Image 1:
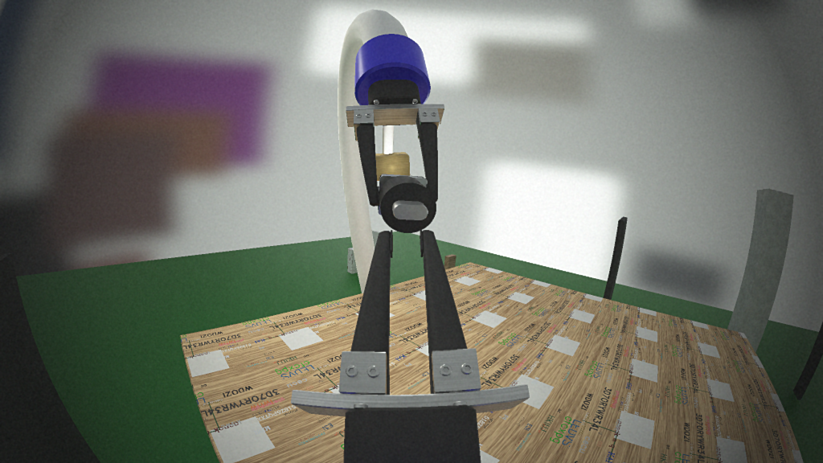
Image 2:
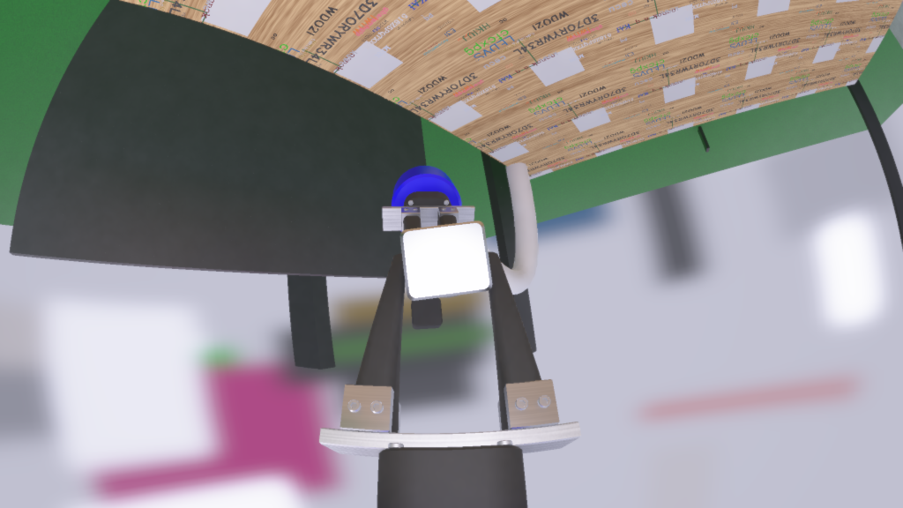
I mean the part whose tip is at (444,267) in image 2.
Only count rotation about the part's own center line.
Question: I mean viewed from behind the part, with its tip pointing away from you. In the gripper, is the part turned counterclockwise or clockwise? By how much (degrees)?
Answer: 6 degrees counterclockwise
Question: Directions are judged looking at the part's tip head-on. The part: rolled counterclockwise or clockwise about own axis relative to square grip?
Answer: Clockwise
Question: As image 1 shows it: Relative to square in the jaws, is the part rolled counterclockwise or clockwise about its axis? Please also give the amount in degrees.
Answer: 6 degrees clockwise
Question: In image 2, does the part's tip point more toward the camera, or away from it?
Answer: Away
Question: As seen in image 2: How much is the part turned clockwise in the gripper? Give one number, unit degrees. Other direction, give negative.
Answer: -6
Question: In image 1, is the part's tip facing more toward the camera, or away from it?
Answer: Toward
